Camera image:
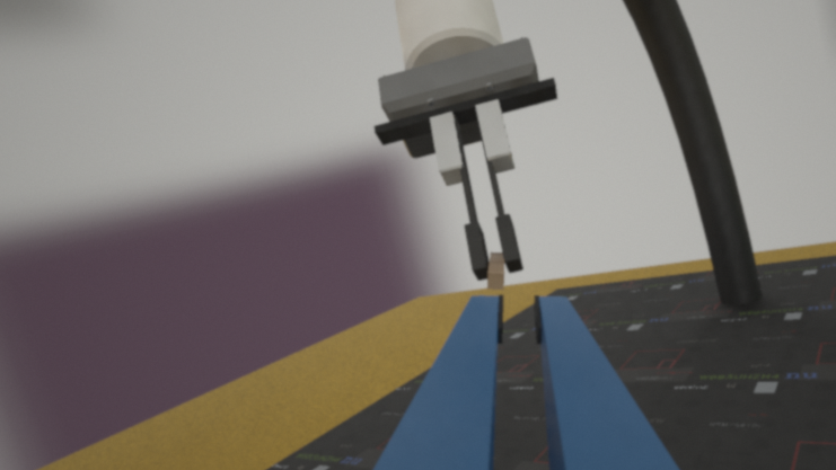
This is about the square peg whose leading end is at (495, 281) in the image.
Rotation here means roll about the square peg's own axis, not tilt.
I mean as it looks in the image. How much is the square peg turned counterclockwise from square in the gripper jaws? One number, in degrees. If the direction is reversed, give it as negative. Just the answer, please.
-18
